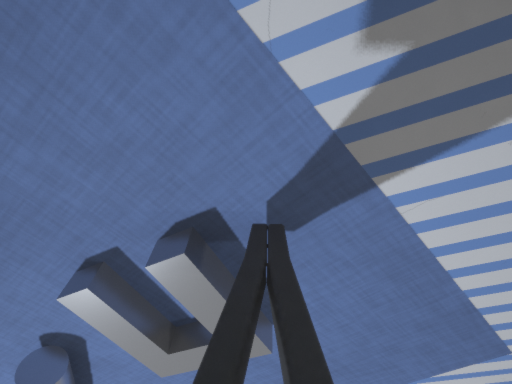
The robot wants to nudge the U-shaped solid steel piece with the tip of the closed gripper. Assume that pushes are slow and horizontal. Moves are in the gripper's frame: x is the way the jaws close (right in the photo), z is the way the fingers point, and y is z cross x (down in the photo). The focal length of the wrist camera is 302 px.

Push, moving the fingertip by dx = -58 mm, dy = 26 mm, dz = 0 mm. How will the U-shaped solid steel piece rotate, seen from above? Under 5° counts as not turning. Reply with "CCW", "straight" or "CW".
CCW

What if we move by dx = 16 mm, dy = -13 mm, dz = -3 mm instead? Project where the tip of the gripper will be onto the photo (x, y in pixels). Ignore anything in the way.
(302, 224)

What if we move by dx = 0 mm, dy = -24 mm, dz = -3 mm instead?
(268, 202)

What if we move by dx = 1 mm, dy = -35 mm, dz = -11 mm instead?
(272, 194)

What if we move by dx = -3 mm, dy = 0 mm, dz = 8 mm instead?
(263, 227)
